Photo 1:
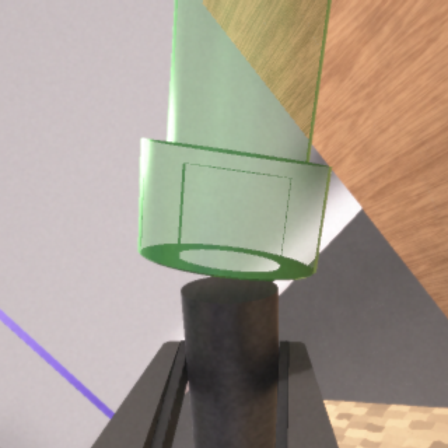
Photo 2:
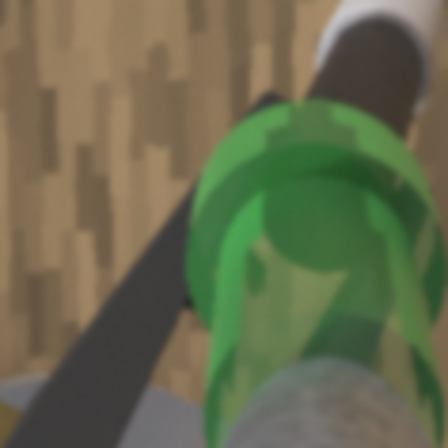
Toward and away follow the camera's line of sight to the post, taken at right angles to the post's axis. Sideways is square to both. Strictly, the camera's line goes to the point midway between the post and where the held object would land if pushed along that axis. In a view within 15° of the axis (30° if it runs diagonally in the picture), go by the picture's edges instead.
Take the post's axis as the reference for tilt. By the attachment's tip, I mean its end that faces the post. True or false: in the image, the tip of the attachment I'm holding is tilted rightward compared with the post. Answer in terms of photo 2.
False
